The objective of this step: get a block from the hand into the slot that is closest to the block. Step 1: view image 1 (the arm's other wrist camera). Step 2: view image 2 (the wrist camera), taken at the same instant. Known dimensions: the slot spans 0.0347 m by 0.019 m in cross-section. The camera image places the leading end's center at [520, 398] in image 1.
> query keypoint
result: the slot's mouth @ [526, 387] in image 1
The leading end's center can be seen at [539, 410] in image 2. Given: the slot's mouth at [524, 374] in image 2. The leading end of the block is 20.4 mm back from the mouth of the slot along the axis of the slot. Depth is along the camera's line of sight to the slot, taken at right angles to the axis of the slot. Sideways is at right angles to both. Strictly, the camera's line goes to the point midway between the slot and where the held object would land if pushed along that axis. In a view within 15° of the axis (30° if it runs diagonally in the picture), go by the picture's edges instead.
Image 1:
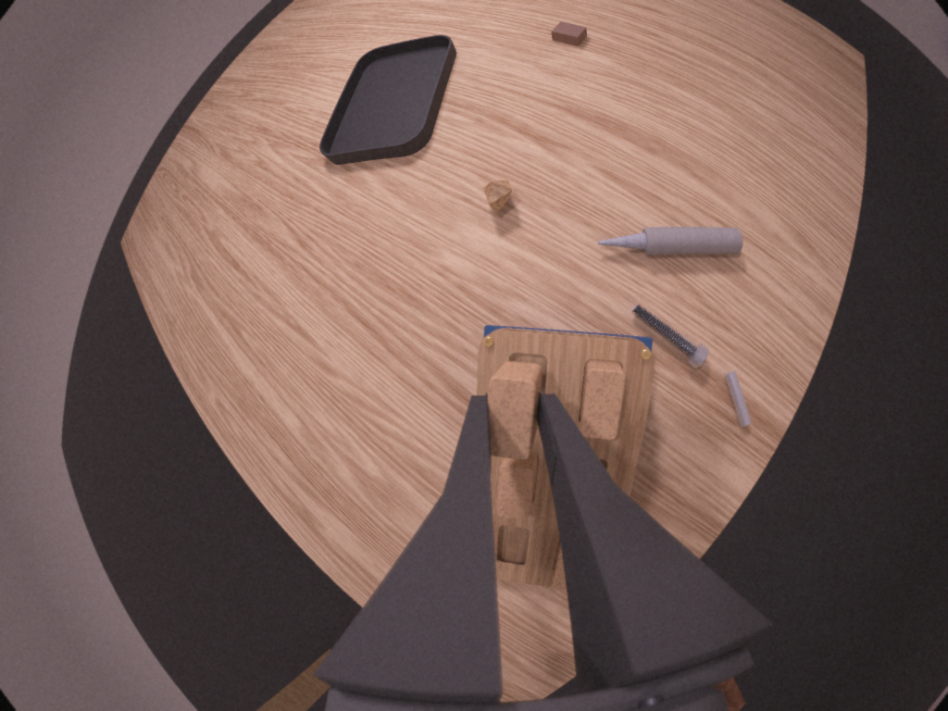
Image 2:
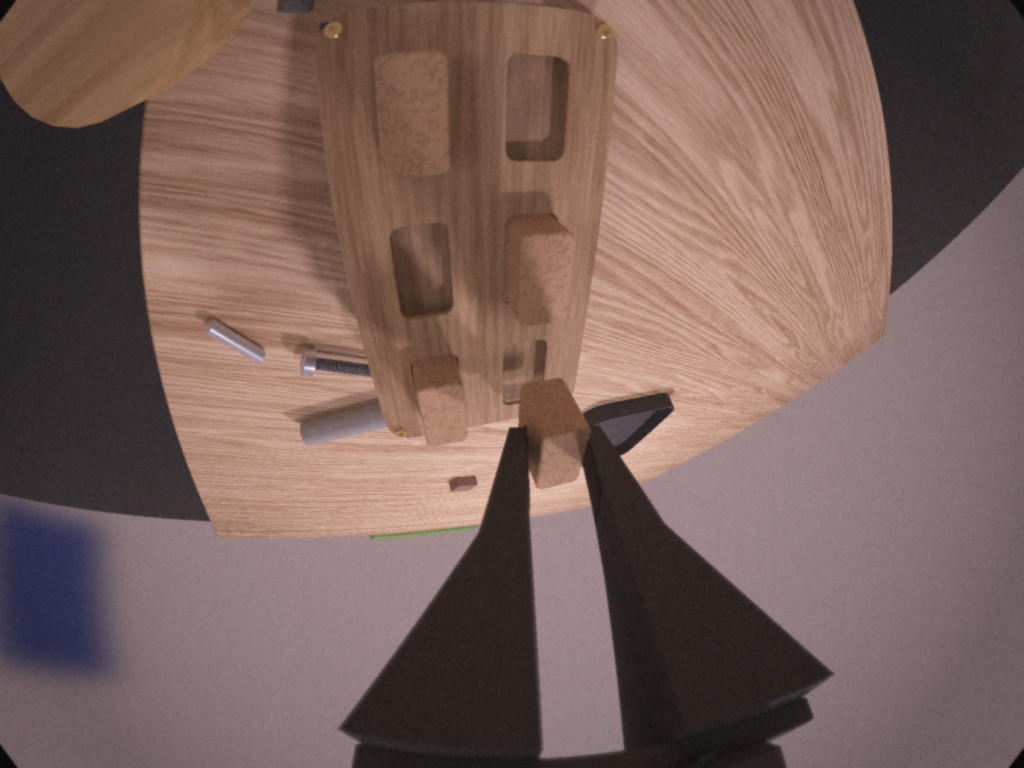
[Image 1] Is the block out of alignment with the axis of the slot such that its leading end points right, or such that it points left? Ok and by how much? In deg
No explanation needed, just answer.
0 deg
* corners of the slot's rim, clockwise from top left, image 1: [509, 352], [547, 355], [542, 421], [505, 417]
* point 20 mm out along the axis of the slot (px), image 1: [520, 401]
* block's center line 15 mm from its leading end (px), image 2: [552, 438]
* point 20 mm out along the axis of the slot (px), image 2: [539, 407]
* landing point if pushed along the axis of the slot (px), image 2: [524, 376]
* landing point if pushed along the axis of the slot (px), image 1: [526, 384]
